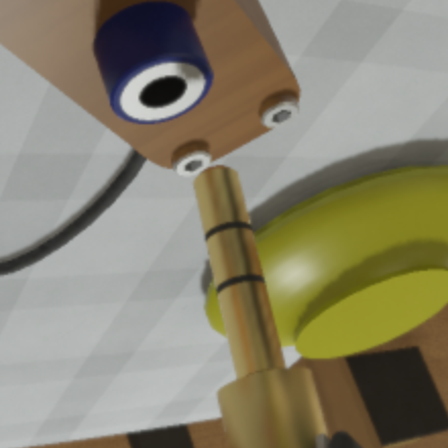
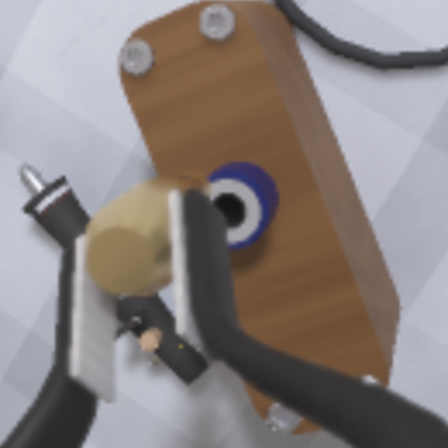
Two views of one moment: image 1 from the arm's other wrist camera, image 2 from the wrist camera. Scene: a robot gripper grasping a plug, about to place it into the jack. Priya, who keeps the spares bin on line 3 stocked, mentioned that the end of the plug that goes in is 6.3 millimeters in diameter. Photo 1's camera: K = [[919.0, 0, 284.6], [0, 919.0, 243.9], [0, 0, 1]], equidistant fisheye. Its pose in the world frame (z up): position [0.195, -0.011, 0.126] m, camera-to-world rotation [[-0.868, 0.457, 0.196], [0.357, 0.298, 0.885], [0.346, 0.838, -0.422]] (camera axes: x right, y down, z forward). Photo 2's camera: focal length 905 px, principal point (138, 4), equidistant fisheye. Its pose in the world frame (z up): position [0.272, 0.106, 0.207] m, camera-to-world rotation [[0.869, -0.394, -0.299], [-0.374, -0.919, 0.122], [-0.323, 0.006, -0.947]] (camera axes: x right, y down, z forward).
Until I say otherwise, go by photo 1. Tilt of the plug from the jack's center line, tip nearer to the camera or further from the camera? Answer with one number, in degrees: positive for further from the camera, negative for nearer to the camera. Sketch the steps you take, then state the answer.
If it were straight, the plug would be seen about 59° from end-on
It's seen about 62° from end-on
Its rear end leans 62 - 59 = 3° further from the camera, so its tip points nearer to the camera
=> -3
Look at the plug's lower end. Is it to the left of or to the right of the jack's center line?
right
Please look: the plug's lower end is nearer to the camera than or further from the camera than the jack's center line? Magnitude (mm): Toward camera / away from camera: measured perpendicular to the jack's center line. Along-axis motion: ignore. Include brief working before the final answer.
Photo 1: tip at (214, 173), jack at (162, 91)
Photo 2: tip at (193, 188), jack at (228, 211)
Let g be the gap along the axis, d the offset away from photo 1's camera, and s the offset to the right in photo 1
s ≈ 2.6 mm
In photo 1 it looks 12.8 mm out along the axis: 0.8 g + 0.6 d - 0.01 s = 12.8
In photo 2 it looks 1.5 mm out along the axis: 0.32 g - 0.6 d + 0.73 s = 1.5
Solving: g = 11.1 mm, d = 6.6 mm
=> 6.6 mm further
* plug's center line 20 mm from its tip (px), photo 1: (246, 309)
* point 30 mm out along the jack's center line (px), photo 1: (233, 282)
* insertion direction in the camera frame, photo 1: [-0.35, -0.84, 0.42]
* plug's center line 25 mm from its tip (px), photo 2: (167, 215)
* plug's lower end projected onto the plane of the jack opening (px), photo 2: (210, 176)
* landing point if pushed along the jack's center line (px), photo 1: (190, 111)
